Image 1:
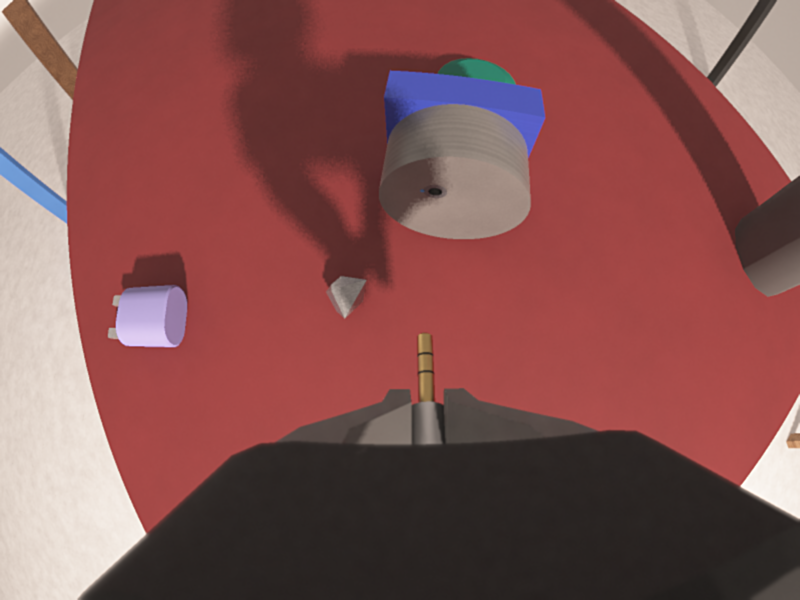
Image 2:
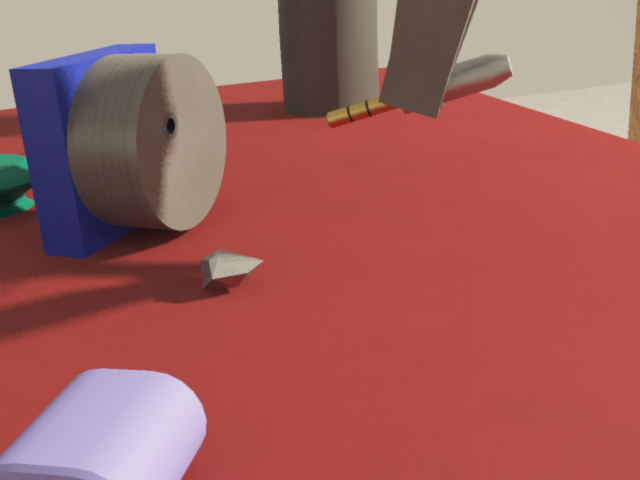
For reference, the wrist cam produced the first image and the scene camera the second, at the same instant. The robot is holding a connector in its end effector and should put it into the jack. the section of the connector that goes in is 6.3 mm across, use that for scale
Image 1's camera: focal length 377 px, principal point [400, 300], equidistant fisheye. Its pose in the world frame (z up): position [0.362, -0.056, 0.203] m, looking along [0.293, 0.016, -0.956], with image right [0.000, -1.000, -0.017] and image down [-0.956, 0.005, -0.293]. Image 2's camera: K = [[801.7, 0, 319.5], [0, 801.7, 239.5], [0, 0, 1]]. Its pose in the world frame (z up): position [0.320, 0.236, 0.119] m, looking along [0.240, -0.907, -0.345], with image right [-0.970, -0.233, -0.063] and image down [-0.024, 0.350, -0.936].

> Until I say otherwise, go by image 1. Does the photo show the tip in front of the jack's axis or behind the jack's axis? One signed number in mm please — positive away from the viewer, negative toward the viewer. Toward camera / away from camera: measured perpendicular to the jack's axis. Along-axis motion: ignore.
-2.7

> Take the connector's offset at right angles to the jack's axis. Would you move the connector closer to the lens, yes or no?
No

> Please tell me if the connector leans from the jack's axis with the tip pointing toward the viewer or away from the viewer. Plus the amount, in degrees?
16.0 degrees away

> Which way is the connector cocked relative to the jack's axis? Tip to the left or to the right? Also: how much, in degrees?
7.2 degrees left

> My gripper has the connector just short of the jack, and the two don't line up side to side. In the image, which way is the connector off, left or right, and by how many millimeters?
Right, 1.6 mm

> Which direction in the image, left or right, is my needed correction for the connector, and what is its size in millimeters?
Left, 1.6 mm

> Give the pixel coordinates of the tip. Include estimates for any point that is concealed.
[424, 335]

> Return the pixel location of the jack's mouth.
[435, 191]

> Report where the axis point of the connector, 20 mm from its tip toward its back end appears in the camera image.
[426, 381]

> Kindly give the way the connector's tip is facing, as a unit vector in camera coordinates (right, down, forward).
[0.00, -0.84, 0.55]

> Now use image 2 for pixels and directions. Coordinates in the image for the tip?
[328, 121]

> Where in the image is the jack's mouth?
[170, 126]

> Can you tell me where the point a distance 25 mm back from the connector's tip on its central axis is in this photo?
[389, 102]

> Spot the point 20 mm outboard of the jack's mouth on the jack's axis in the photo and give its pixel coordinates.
[213, 126]

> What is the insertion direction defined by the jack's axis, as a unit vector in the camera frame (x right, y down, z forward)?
[-0.94, -0.07, 0.35]

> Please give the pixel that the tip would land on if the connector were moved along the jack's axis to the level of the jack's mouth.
[171, 118]

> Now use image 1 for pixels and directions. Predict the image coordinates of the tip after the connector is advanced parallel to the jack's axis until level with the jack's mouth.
[438, 188]
